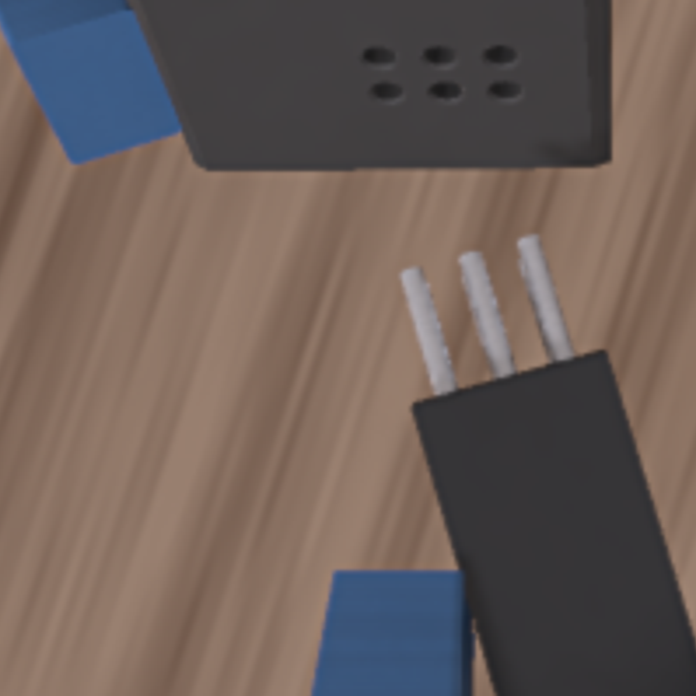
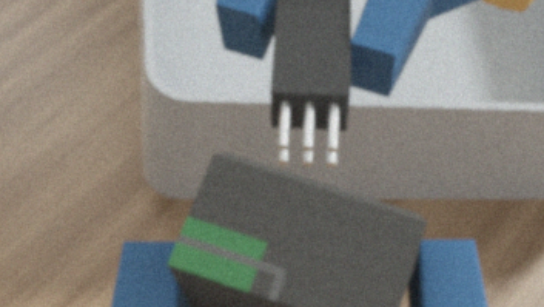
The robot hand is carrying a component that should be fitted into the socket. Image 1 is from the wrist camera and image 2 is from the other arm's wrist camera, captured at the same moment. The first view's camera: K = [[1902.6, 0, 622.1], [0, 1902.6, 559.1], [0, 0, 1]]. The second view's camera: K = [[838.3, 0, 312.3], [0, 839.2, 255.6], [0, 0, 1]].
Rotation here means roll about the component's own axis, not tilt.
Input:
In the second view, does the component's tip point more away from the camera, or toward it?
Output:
Toward
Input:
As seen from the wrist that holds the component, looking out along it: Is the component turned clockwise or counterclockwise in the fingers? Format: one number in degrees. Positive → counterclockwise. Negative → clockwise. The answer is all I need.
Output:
-1.8
